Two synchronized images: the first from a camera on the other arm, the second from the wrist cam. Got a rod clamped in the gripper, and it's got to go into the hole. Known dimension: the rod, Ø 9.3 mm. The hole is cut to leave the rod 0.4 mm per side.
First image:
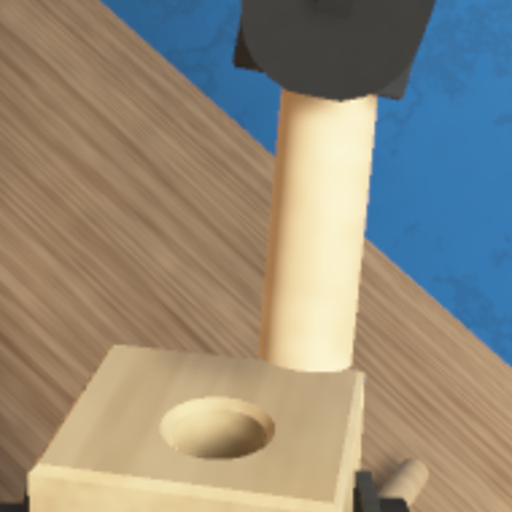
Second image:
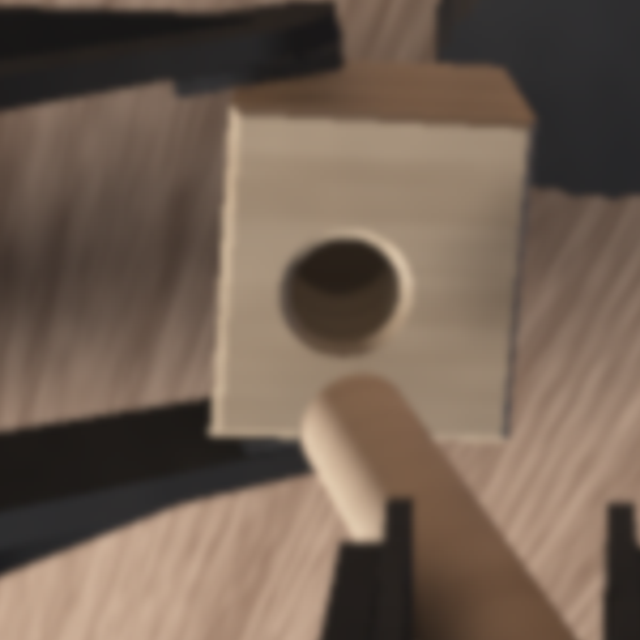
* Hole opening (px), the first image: [217, 427]
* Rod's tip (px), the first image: [304, 358]
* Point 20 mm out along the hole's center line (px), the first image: [218, 247]
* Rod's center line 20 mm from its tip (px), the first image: [323, 158]
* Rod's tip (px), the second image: [355, 424]
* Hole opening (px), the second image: [346, 293]
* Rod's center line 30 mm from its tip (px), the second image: [475, 613]
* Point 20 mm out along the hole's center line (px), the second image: [357, 380]
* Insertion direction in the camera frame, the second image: [-0.12, -0.16, 0.98]
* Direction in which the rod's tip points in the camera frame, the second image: [-0.34, -0.20, 0.92]
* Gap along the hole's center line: 8.4 mm
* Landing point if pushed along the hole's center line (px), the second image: [351, 386]
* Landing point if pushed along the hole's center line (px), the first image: [301, 431]

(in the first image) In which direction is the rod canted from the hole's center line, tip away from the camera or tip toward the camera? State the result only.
Toward

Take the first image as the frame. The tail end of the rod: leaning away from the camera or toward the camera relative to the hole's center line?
Away

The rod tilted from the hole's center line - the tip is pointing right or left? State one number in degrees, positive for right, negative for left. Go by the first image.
-4

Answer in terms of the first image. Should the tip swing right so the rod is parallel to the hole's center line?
Yes

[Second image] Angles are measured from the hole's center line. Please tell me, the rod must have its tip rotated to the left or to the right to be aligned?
To the right.

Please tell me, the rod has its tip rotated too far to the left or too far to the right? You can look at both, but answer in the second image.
Too far to the left.
